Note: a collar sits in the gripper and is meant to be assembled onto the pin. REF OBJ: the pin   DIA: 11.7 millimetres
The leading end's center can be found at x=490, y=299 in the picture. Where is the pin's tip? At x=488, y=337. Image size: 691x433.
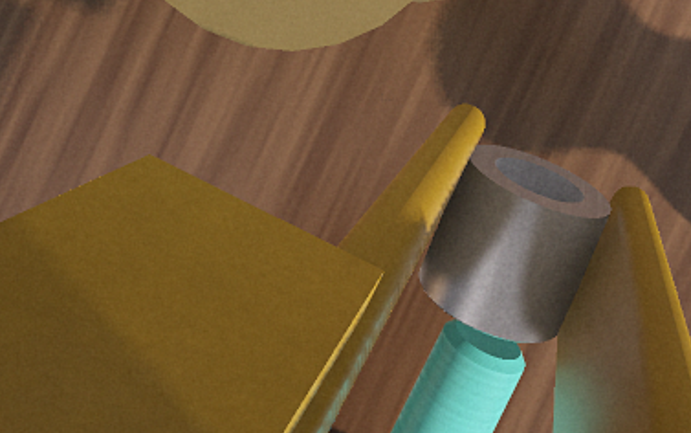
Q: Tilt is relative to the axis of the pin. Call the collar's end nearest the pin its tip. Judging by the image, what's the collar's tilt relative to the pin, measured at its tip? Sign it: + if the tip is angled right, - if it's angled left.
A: 4°

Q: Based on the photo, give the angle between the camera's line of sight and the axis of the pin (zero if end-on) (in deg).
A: 68°

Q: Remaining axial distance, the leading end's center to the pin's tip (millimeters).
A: 4.6 mm

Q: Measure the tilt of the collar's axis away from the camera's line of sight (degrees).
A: 67°

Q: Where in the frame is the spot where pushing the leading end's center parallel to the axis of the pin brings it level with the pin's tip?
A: x=474, y=331

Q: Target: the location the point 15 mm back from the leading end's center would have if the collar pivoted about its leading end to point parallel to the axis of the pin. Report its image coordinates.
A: x=541, y=195

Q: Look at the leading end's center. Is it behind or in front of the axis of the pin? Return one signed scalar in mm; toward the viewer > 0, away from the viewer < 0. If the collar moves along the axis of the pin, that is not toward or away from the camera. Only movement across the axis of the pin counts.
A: 0.4

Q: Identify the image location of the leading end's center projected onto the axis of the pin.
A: x=504, y=305

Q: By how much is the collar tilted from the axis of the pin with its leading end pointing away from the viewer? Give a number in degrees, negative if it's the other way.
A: 3

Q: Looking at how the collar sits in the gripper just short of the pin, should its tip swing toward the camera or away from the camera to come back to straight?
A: Its tip should swing 3° toward the camera.

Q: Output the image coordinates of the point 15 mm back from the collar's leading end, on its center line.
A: x=534, y=193
